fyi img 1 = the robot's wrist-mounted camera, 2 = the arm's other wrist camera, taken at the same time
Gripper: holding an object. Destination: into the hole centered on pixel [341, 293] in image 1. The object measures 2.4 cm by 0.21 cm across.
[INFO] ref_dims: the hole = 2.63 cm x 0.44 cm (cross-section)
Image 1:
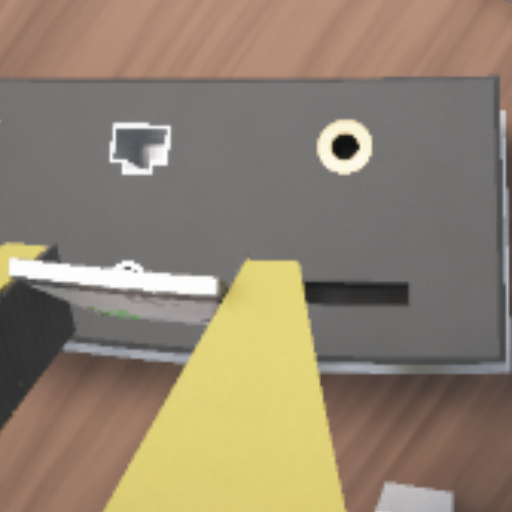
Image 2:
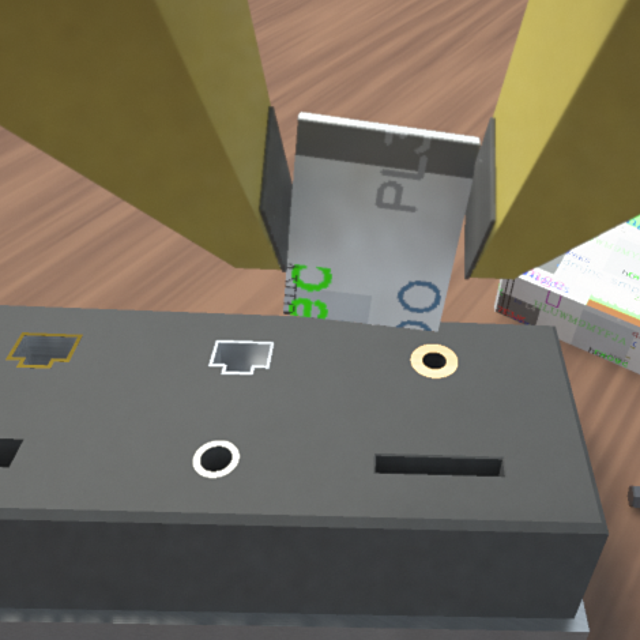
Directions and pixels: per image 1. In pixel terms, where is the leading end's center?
[179, 315]
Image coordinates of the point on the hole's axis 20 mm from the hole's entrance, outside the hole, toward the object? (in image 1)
[324, 284]
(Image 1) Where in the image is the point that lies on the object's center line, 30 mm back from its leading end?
[114, 280]
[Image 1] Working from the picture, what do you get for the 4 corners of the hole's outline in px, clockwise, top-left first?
[276, 280], [408, 283], [408, 305], [275, 302]
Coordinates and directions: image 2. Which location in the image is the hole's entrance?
[440, 465]
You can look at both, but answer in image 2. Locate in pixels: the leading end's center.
[361, 319]
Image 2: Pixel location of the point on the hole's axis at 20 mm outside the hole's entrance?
[449, 398]
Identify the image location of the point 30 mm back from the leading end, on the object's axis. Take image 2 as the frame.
[388, 141]
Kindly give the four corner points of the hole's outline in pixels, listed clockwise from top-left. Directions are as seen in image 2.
[375, 454], [502, 458], [505, 475], [375, 472]
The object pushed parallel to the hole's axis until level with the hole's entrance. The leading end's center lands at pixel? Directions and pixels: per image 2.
[356, 494]
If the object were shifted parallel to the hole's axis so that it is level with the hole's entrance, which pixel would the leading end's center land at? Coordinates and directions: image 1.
[257, 327]
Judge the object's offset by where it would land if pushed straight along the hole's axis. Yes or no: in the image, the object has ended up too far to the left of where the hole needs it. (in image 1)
Yes
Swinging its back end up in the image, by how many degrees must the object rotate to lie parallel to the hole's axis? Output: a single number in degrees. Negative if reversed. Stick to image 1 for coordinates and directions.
-4
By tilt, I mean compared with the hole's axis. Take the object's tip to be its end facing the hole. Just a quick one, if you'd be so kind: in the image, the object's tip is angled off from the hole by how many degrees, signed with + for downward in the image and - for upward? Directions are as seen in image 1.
+4°
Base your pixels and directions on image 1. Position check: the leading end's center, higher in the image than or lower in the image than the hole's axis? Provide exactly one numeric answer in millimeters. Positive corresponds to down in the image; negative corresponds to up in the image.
7.5
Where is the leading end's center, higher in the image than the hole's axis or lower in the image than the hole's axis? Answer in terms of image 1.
Lower
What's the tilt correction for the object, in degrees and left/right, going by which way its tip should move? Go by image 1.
6° right
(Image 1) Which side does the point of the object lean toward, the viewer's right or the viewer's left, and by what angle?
The viewer's left, 6°
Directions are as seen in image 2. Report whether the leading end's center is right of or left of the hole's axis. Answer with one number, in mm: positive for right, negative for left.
-16.0
